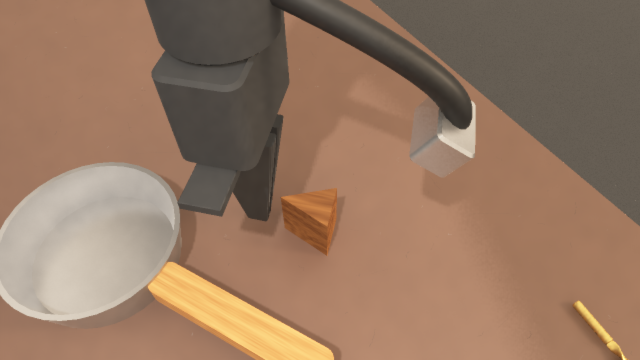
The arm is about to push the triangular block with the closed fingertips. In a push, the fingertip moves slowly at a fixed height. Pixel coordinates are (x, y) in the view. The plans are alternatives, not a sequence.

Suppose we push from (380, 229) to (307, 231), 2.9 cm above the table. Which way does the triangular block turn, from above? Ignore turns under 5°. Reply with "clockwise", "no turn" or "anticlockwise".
clockwise

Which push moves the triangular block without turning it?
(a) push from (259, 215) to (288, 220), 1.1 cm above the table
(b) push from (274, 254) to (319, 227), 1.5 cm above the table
(a)
